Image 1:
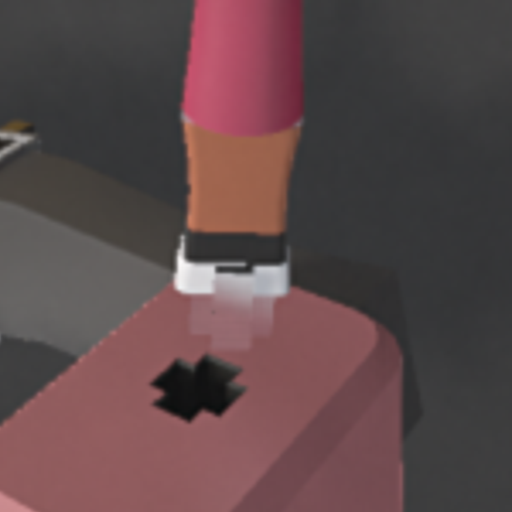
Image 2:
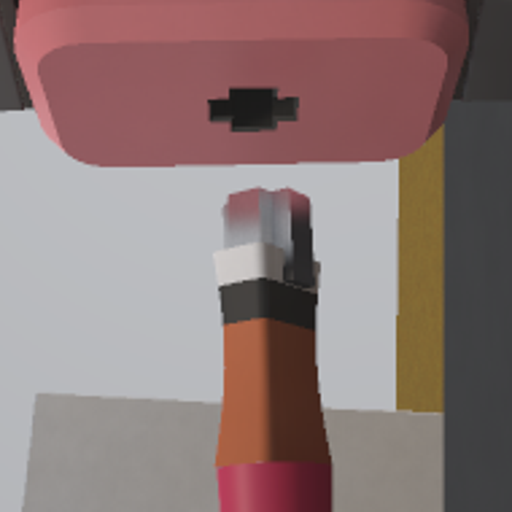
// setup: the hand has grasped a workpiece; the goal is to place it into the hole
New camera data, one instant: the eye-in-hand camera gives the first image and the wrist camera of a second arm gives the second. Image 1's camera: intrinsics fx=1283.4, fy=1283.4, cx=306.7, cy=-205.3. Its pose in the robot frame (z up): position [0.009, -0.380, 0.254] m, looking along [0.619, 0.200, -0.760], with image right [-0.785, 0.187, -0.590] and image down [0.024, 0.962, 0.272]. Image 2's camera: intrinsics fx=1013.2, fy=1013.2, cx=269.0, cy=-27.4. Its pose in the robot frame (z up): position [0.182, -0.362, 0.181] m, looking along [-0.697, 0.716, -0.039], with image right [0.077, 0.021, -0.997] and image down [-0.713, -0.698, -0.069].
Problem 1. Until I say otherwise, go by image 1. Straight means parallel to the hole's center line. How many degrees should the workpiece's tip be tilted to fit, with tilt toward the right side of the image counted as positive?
5°
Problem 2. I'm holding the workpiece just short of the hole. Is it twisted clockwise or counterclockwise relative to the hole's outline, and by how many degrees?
Counterclockwise, 35 degrees.
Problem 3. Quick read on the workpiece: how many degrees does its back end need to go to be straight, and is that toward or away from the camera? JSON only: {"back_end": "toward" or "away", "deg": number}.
{"back_end": "away", "deg": 4}
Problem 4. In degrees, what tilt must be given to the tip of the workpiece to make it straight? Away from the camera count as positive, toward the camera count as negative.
-4°
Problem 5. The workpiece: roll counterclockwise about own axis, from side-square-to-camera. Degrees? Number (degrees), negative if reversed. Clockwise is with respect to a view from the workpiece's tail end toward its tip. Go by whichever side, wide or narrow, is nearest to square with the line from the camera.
1
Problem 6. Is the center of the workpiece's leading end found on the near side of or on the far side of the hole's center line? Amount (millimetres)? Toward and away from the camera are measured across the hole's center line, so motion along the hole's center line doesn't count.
1 mm to the near side
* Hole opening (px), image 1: [198, 386]
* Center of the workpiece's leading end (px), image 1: [230, 322]
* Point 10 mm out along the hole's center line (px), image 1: [193, 301]
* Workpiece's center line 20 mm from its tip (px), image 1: [241, 147]
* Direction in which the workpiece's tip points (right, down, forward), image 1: [-0.07, 0.95, 0.30]
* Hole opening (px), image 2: [253, 110]
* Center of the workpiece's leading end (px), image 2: [266, 199]
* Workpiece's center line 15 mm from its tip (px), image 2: [271, 357]
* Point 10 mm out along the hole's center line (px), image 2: [255, 201]
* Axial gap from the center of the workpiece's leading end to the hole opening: 8 mm
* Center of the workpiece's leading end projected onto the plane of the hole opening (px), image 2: [264, 127]
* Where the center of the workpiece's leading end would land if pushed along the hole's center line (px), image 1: [234, 393]
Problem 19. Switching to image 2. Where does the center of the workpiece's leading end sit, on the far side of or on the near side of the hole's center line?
Far side
